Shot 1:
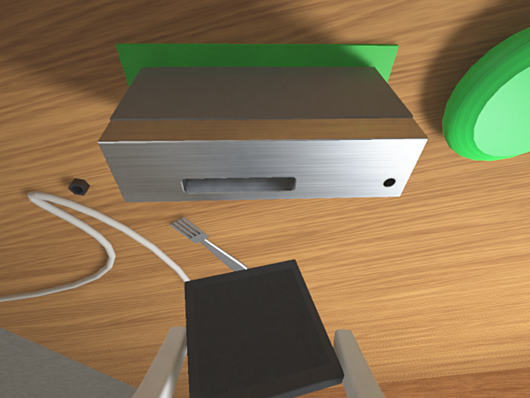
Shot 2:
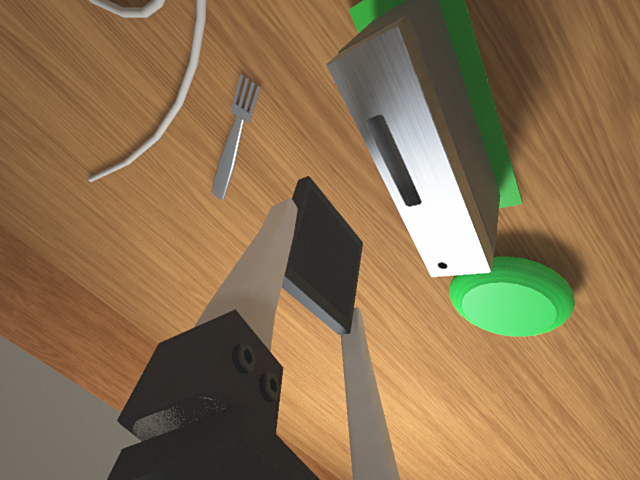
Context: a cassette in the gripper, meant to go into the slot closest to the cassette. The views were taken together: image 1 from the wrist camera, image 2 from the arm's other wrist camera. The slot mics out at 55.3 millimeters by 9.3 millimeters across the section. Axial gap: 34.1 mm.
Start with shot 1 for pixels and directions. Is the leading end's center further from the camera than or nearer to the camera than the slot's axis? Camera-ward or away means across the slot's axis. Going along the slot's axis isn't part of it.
further
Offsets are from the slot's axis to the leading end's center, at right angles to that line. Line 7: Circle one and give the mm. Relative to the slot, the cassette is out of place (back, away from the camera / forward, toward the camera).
Back, away from the camera, 26 mm
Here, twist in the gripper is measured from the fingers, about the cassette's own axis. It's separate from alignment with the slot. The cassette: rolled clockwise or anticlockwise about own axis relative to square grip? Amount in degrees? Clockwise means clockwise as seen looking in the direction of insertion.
1° anticlockwise
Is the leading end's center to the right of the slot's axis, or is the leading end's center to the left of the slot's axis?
right
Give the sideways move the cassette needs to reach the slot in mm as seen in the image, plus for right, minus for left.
-2 mm
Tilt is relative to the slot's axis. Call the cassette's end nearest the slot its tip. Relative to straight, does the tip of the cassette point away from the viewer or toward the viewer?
away
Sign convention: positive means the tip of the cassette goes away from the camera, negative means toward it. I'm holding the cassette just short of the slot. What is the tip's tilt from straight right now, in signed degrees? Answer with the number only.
8
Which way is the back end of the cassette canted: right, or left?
It's canted right.
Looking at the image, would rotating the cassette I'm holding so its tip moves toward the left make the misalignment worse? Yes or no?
Yes
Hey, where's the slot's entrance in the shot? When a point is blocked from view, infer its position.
(239, 185)
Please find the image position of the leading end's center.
(242, 274)
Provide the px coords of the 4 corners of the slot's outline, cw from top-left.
(181, 179), (295, 177), (294, 191), (184, 193)
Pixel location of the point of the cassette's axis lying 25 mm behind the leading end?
(253, 322)
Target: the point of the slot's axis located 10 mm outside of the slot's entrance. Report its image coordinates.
(239, 200)
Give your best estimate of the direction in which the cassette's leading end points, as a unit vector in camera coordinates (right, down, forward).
[-0.25, -0.60, 0.76]
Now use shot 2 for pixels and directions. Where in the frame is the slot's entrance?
(395, 164)
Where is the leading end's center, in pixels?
(333, 213)
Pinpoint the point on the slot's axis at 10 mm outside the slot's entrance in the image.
(390, 174)
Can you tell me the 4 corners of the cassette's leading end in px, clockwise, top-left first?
(296, 179), (309, 174), (364, 242), (352, 245)
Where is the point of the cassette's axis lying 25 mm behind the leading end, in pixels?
(324, 252)
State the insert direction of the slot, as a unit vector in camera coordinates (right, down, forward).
[0.38, -0.66, 0.64]
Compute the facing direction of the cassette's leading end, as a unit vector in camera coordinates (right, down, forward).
[0.18, -0.77, 0.61]
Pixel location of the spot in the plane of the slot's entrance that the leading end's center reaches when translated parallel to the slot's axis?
(354, 177)
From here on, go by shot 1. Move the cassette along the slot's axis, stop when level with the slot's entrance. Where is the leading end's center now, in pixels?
(242, 219)
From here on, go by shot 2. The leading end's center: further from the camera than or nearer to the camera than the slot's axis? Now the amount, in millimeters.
20 mm further
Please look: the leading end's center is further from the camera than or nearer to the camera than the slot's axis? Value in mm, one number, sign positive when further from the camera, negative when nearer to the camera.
20
